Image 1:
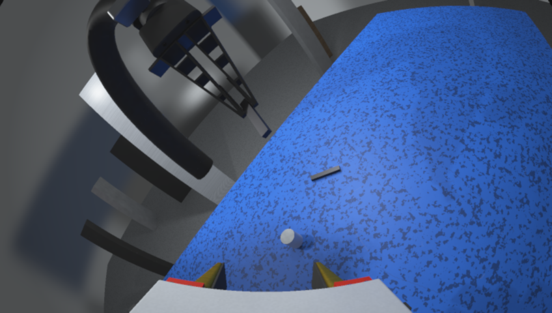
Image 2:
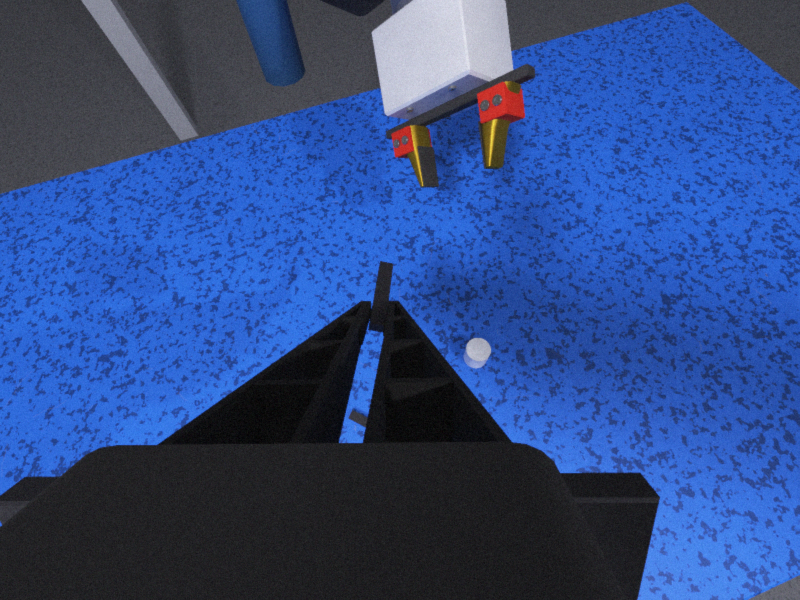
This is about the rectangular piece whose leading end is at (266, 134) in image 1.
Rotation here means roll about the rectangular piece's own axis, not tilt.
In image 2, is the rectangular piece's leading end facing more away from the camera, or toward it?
Away
